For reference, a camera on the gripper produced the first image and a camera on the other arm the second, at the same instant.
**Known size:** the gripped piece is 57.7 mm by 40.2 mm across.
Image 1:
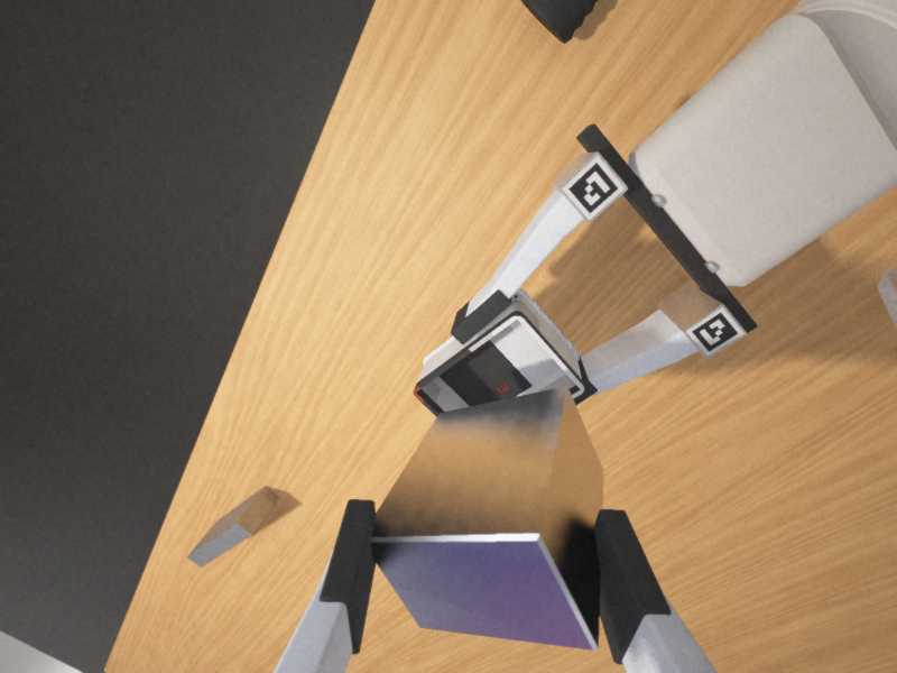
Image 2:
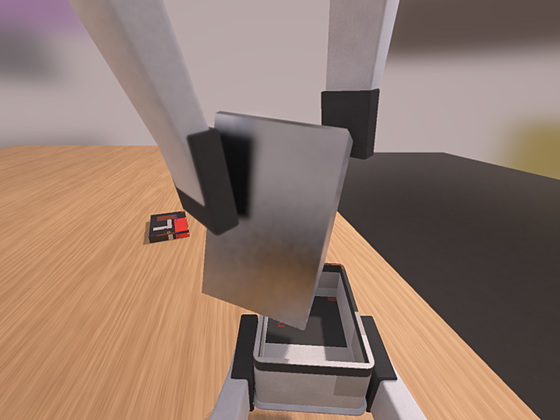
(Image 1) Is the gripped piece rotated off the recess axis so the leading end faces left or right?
Right
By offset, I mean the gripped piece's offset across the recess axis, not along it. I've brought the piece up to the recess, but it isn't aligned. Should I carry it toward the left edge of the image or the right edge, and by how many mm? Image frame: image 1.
The left edge, 11.3 mm
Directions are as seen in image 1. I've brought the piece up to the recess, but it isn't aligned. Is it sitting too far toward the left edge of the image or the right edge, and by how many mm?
The right edge, 11.3 mm
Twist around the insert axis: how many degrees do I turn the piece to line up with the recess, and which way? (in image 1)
16°, counterclockwise
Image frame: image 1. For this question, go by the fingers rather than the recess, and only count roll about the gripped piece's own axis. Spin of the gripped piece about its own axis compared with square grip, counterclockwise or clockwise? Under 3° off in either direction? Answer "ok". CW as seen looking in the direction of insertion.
Counterclockwise
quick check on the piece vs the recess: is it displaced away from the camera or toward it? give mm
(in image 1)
away from the camera, 12.2 mm
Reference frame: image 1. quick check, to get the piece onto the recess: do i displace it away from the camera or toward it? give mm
toward the camera, 12.2 mm
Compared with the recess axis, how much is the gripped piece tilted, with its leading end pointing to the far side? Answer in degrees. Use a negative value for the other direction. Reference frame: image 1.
0
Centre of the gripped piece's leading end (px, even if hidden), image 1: (517, 438)
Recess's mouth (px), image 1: (494, 391)
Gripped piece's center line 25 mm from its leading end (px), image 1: (503, 482)
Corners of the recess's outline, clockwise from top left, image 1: (415, 392), (517, 318), (580, 389), (475, 450)
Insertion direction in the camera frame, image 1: [0.18, -0.45, 0.88]
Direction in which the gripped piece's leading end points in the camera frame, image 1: [0.36, -0.42, 0.83]
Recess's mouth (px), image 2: (308, 300)
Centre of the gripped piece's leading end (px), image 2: (275, 274)
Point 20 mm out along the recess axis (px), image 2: (311, 267)
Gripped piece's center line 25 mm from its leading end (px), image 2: (283, 224)
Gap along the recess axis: 15.2 mm
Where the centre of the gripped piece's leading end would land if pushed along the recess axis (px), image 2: (275, 299)
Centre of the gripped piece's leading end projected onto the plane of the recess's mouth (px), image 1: (518, 415)
